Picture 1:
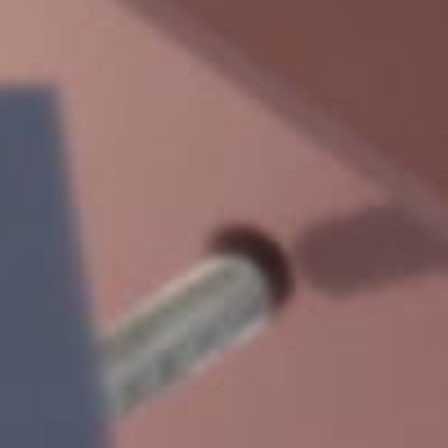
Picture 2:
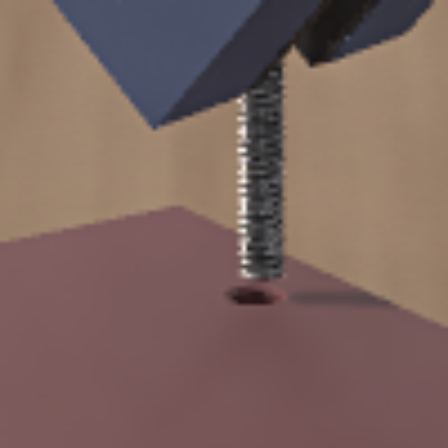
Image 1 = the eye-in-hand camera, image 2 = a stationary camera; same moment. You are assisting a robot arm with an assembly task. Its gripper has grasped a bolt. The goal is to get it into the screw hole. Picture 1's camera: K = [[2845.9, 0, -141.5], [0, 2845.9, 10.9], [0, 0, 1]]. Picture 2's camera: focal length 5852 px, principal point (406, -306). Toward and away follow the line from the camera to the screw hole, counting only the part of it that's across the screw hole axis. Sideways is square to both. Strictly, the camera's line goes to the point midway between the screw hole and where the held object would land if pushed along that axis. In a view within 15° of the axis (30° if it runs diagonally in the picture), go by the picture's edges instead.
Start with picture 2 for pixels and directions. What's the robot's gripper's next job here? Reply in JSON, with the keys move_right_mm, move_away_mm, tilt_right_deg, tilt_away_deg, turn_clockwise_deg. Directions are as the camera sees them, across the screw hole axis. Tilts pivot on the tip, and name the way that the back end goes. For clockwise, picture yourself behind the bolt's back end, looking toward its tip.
{"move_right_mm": -0.4, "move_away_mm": 0.3, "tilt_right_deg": 0, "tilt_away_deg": 0, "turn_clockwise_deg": 0}
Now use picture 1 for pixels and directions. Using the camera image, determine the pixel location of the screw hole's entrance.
(249, 273)
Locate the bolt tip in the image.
(238, 293)
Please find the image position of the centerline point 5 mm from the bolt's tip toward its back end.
(155, 346)
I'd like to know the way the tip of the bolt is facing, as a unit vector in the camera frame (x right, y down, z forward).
[0.66, -0.30, 0.69]
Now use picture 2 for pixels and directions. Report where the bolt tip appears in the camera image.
(262, 274)
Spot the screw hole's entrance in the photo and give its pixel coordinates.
(256, 295)
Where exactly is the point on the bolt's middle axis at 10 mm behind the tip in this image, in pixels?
(262, 126)
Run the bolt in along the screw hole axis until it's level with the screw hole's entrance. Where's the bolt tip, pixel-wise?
(262, 296)
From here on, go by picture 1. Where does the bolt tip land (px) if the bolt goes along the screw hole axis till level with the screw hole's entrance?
(262, 277)
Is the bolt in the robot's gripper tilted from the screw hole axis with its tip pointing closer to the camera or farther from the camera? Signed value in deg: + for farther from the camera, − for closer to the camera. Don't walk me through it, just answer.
0
